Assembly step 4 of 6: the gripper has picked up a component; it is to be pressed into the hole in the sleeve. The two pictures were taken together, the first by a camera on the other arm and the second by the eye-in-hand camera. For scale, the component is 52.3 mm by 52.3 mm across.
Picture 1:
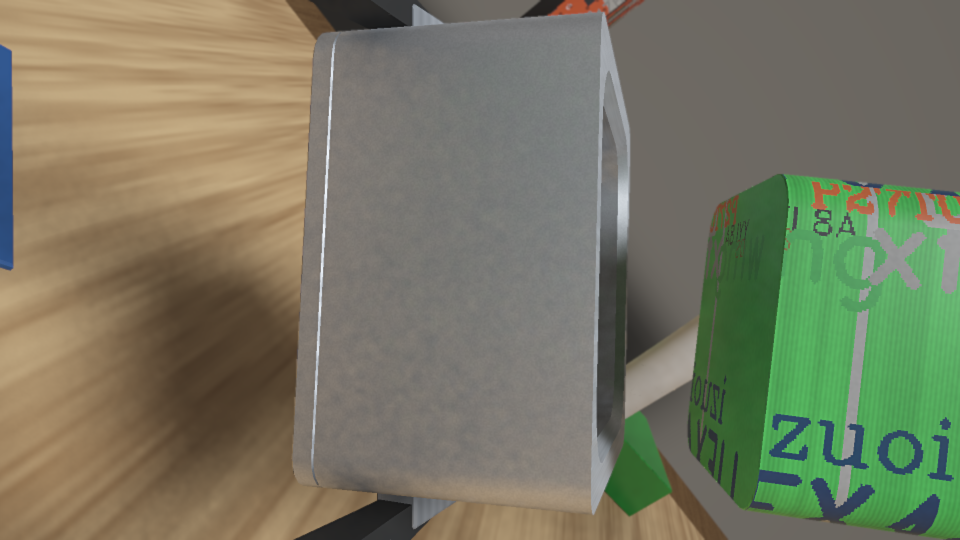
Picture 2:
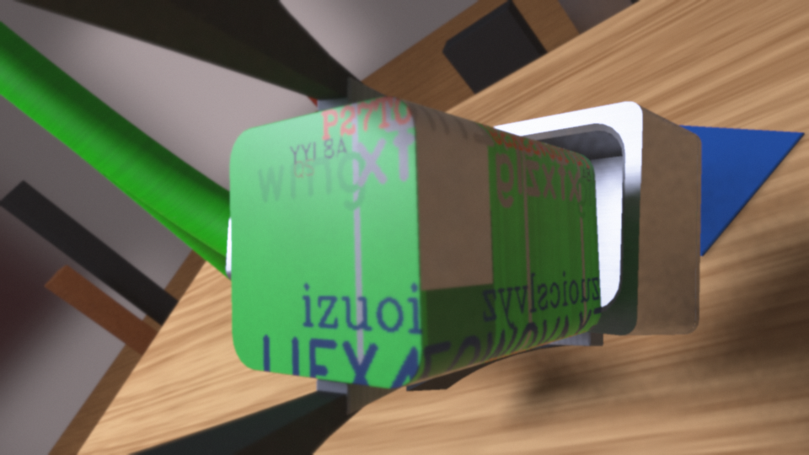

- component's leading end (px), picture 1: (727, 333)
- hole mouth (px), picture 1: (615, 273)
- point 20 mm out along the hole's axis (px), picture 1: (731, 275)
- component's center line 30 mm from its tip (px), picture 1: (900, 354)
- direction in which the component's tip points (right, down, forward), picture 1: [-0.99, -0.12, 0.09]
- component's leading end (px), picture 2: (515, 244)
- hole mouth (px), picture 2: (539, 220)
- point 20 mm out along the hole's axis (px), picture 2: (501, 212)
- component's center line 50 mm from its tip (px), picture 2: (418, 244)
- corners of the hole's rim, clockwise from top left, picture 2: (478, 147), (620, 124), (615, 311), (470, 300)
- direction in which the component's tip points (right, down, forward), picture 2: [0.61, 0.03, 0.79]
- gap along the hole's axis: 19.8 mm
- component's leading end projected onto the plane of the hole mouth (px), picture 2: (552, 250)
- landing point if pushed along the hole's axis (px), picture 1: (616, 329)
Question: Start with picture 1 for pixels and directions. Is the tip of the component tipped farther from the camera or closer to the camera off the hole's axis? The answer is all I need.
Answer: closer
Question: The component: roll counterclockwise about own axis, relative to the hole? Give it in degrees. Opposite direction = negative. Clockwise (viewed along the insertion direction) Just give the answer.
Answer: 2
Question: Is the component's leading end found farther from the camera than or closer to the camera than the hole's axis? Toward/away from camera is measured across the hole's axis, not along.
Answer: farther
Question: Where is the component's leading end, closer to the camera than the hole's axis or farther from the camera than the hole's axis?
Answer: farther
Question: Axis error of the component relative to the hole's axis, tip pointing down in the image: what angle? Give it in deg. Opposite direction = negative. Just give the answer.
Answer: -6
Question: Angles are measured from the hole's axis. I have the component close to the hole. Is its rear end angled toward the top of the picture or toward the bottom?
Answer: Bottom
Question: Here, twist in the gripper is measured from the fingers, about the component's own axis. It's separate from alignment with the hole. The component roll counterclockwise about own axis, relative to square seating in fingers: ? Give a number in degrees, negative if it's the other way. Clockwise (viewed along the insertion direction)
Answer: 2
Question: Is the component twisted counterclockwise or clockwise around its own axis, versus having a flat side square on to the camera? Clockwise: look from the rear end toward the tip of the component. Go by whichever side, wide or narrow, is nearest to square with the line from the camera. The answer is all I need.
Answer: counterclockwise
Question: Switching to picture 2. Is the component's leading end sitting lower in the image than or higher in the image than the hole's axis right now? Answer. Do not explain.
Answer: lower
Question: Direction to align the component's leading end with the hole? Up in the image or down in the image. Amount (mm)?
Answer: up, 9.1 mm
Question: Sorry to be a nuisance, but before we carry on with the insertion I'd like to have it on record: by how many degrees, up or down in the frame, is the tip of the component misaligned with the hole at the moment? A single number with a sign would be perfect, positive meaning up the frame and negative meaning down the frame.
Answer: +4°
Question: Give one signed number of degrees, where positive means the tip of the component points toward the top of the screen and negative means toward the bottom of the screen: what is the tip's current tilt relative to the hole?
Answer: 4
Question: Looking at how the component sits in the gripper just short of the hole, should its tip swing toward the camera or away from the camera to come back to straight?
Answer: Its tip should swing 11° toward the camera.
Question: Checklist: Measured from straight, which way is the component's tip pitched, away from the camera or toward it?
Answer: The tip is pitched 11° away from the camera.
